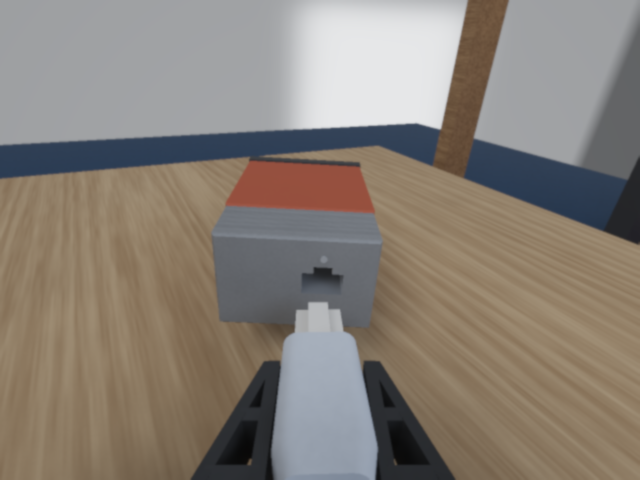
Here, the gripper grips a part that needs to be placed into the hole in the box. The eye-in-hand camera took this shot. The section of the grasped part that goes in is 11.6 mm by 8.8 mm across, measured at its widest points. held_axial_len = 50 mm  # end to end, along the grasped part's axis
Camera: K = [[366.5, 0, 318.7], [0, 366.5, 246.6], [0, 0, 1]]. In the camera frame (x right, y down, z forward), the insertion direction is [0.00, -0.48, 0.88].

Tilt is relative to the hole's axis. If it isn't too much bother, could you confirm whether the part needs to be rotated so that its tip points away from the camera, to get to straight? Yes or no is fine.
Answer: No
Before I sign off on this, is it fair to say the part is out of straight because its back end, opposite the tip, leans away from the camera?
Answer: No
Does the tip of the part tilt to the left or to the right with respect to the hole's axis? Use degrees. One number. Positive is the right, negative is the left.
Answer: -1.3
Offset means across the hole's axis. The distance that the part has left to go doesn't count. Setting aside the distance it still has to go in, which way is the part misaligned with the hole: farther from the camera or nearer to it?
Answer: Farther
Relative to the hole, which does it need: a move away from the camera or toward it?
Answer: toward
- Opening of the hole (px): [322, 284]
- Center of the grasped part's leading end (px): [318, 320]
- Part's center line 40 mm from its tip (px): [323, 443]
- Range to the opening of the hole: 10.8 cm
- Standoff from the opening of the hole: 12 mm
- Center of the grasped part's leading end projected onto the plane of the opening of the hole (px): [318, 294]
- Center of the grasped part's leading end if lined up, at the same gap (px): [322, 308]
